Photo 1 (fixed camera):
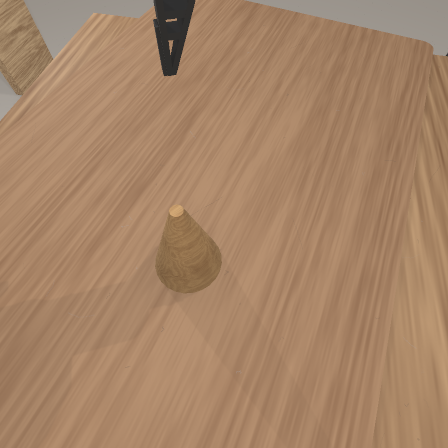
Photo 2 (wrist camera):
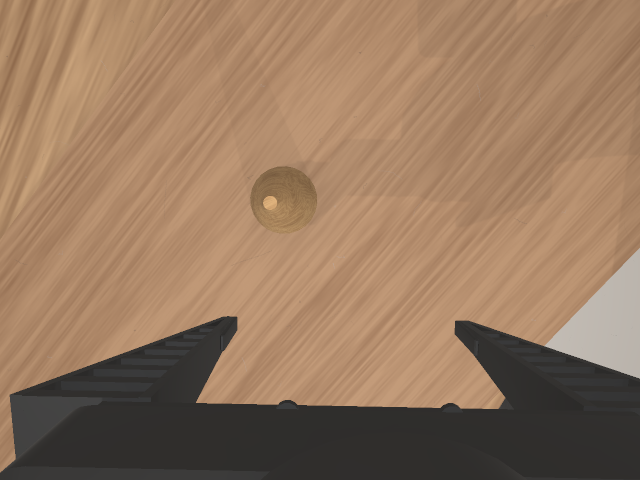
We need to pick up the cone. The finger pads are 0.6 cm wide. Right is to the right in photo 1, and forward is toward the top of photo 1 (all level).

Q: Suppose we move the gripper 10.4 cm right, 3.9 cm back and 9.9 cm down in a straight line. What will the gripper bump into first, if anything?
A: The cone
